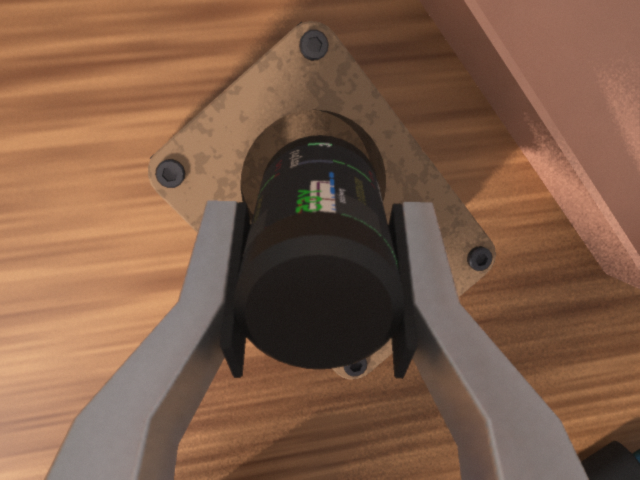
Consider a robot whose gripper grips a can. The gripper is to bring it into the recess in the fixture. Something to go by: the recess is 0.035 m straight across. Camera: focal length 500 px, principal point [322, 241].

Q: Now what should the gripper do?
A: Tilt the can's tail end 9° to the right and 16° toward the top of the picture, pivoting on its leading end. Then slide it straight in.
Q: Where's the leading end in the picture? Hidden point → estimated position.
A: [319, 187]
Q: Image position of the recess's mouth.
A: [314, 185]
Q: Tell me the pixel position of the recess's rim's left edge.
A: [240, 187]
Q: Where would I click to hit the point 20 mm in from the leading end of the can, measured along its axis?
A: [319, 231]
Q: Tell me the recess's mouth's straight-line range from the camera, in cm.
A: 11.9 cm
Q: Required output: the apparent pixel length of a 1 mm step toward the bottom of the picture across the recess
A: 4.2
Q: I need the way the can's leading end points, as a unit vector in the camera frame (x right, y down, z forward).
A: [0.00, -0.52, 0.85]
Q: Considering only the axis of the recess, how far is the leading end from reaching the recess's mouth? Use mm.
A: Can't tell exactly from nearly end-on: roughly 0 to 12 mm. A side view would settle it.
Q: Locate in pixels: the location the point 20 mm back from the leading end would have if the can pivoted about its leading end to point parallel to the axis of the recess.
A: [335, 203]
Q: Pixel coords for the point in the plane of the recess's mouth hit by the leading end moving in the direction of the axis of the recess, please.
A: [316, 184]
